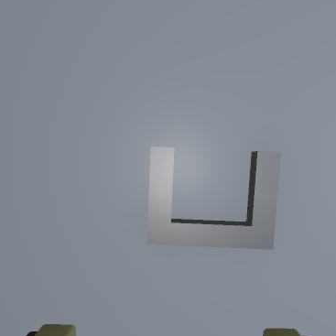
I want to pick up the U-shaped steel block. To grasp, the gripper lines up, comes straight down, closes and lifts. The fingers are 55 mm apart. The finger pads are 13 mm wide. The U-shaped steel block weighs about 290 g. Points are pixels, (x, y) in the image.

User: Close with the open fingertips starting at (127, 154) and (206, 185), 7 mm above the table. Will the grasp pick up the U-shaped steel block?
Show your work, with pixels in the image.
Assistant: Way in: clear.
The fingers overlap it by 7 mm from their tips.
Width at the pads: 19 mm
Once gripped, the pads press on it head-on.
Weight: about 290 g
Center of mass: (210, 208), 41 mm horizontally from the middle of where it's gripped
The pads can hold that.
Answer: Yes.
